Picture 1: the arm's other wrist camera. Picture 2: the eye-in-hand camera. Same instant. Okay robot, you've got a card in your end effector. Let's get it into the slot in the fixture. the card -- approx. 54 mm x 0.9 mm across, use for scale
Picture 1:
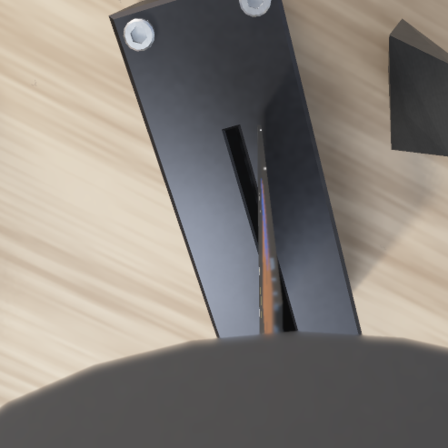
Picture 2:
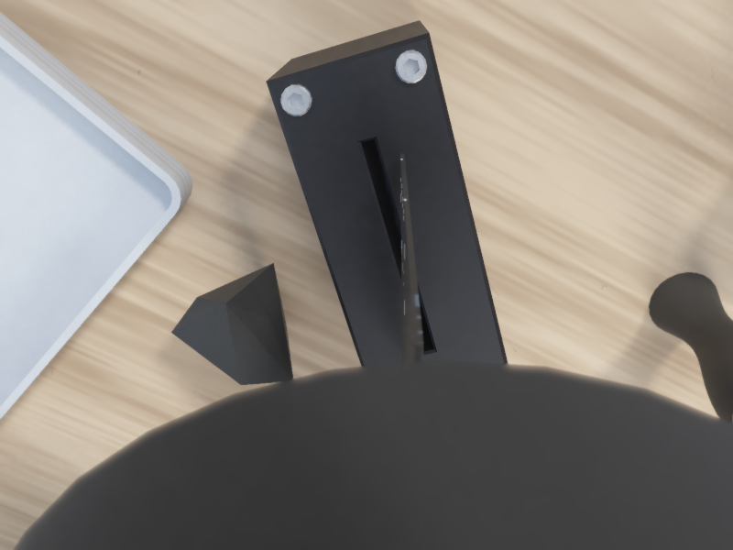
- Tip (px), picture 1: [260, 236]
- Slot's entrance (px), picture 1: [262, 238]
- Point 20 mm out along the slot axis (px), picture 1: [265, 273]
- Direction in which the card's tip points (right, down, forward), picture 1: [0.02, -0.39, 0.92]
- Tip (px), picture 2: [403, 265]
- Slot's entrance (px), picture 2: [399, 253]
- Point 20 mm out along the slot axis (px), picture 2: [401, 287]
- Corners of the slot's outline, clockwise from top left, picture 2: [361, 143], [374, 139], [434, 350], [422, 353]
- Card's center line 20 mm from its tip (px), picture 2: [405, 302]
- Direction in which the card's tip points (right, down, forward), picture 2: [0.02, -0.40, 0.92]
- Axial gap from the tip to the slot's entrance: 3.0 mm
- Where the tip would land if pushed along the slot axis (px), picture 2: [402, 260]
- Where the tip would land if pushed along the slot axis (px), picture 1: [259, 231]

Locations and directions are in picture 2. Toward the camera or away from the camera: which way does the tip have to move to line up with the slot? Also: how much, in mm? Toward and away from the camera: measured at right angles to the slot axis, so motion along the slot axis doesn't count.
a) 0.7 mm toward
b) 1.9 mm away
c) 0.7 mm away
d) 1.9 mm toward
d

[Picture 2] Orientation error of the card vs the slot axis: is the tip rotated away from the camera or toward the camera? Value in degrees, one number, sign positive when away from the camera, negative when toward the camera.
0

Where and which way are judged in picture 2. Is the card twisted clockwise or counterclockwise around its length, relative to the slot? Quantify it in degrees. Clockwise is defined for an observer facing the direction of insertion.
Clockwise, 14°

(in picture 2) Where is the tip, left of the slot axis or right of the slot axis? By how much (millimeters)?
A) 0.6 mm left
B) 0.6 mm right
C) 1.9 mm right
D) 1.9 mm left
B

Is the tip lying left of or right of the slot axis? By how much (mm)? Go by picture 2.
Right, 0.6 mm
